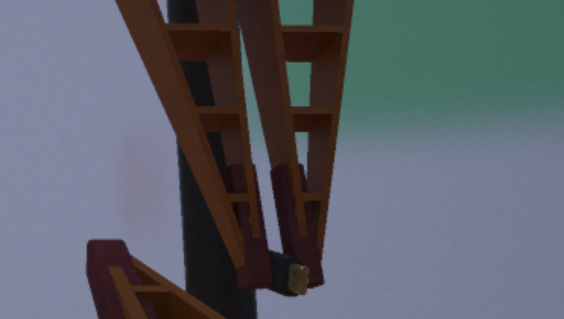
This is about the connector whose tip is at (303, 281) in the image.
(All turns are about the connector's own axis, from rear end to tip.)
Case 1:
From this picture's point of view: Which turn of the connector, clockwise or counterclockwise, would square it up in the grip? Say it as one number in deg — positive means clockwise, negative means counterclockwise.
-6
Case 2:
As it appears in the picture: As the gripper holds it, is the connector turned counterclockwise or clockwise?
Clockwise
